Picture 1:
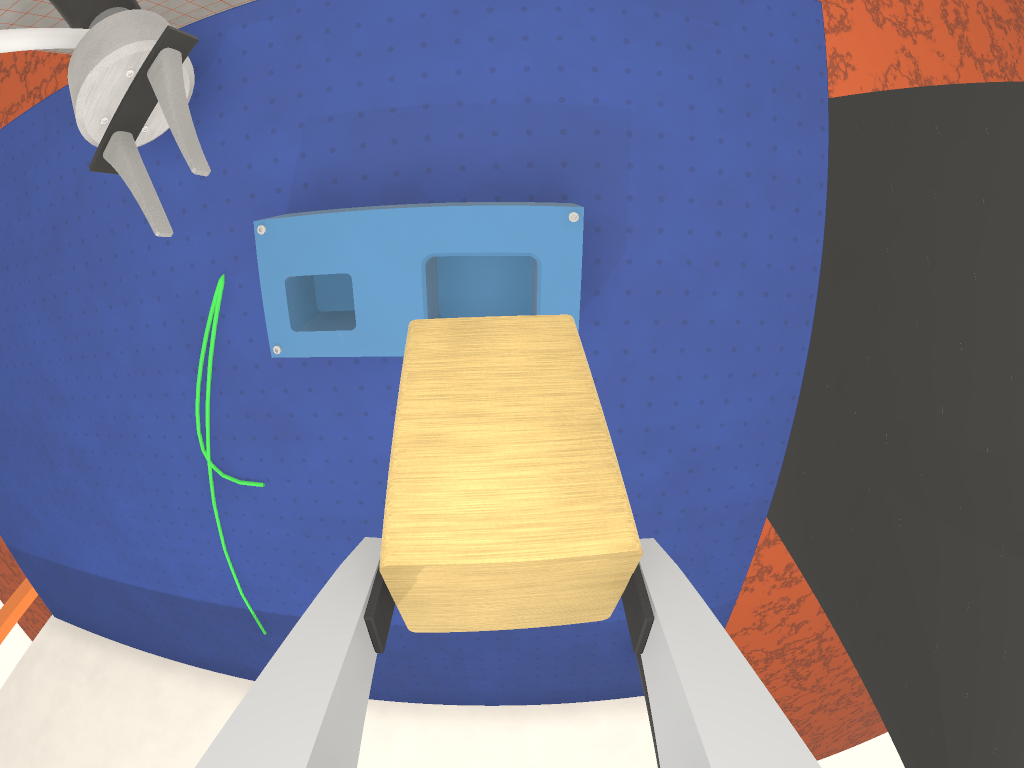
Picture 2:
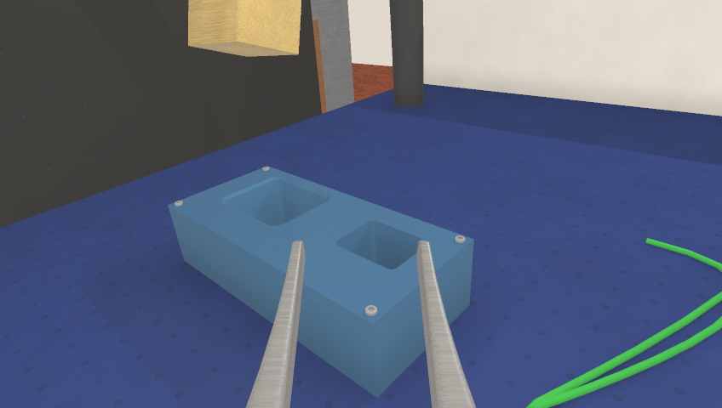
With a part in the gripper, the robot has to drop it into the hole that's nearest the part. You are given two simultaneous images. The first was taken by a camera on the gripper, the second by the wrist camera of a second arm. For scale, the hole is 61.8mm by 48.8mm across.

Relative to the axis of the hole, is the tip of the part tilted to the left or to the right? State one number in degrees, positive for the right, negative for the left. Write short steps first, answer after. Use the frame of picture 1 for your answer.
Tip at [492, 366]
50 mm back along its center line: [501, 477]
If it were straight, that would be at [485, 436]
The difference has a component of 14.1 px to the right
At about 3.62 px/mm, that's 14.1 / 3.62 = 3.9 mm
Its back end leans asin(3.9 / 50) = 4° that way, so its tip points to the left
Answer: -4
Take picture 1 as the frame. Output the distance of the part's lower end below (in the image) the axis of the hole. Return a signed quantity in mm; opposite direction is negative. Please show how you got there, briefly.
Tip at [492, 366], hole at [481, 299]
Gap along the axis ≈ 98.0 mm
Pushed straight in, it lands at [498, 299]
Its miss has a component of 0.3 px toward the bottom of the picture
Scale that way ≈ 1.75 px/mm
Offset = 0.3 / 1.75 = 0.2 mm
Answer: +0.2
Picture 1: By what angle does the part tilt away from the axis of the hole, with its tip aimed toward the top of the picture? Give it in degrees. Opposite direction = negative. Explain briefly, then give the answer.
Tip at [492, 366]
50 mm back along its center line: [501, 477]
If it were straight, that would be at [485, 436]
The difference has a component of 45.4 px toward the bottom of the picture
At about 3.03 px/mm, that's 45.4 / 3.03 = 15.0 mm
Its back end leans asin(15.0 / 50) = 17° that way, so its tip points toward the top of the picture
Answer: +17
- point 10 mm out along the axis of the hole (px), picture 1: [480, 304]
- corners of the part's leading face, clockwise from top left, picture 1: [407, 319], [574, 314], [563, 405], [421, 411]
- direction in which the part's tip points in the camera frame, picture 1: [-0.08, -0.66, 0.74]
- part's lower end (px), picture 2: [242, 50]
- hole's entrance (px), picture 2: [276, 198]
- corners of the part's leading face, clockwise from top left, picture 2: [186, 45], [237, 41], [300, 54], [246, 56]
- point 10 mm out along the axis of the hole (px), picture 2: [274, 185]
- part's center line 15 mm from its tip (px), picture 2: [243, 23]
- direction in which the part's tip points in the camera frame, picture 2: [-0.09, 0.98, 0.19]
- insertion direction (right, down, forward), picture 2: [0.06, 0.89, 0.46]
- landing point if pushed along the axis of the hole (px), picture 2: [268, 194]
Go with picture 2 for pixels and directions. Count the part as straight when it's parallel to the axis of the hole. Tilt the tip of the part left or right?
Right
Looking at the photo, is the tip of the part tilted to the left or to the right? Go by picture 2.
To the left.
